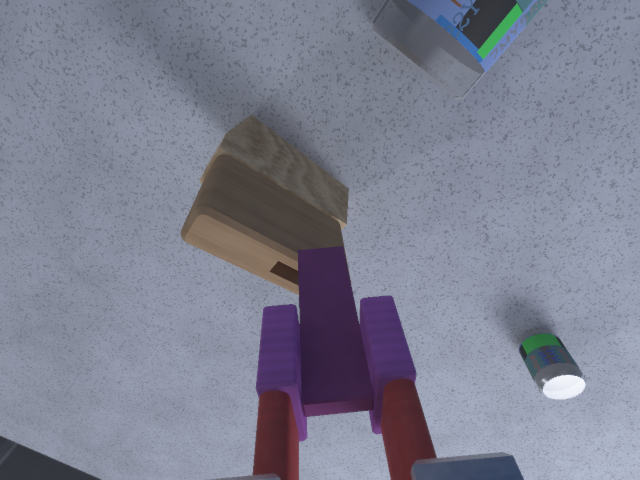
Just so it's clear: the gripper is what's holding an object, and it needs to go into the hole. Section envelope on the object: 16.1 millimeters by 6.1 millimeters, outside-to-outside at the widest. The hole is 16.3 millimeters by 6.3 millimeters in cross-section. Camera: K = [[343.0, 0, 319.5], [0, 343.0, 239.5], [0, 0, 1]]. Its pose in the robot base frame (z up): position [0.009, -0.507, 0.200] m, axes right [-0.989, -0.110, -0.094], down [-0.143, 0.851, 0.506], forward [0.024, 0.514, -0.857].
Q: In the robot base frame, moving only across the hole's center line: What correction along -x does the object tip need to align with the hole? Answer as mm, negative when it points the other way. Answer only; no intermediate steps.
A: -9.6
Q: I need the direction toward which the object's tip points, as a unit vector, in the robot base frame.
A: [0.17, -0.07, -0.98]
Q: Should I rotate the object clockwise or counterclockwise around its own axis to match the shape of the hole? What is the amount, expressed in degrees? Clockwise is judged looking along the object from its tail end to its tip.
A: 41° clockwise
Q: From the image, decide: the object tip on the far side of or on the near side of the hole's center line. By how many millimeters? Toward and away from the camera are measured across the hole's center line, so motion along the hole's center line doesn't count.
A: 11.8 mm to the near side
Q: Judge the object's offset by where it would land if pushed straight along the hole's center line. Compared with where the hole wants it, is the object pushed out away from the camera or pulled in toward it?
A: Pulled in
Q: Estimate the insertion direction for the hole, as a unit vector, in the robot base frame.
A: [0.16, -0.10, -0.98]
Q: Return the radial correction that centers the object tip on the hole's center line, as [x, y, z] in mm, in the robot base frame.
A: [9.6, 13.0, 0.3]
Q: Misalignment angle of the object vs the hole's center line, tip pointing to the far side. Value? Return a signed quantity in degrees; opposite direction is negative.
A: 1
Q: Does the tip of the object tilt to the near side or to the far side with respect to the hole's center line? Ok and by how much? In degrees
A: 1° to the far side
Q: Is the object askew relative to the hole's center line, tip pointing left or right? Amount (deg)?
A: 1° left
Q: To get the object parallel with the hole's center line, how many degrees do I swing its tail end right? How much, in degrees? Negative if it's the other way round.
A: -1
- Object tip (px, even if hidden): (320, 254)
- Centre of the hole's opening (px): (291, 275)
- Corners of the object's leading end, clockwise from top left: (299, 250), (341, 246), (342, 257), (300, 261)
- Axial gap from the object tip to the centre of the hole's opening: 2.4 mm
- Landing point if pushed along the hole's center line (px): (320, 250)
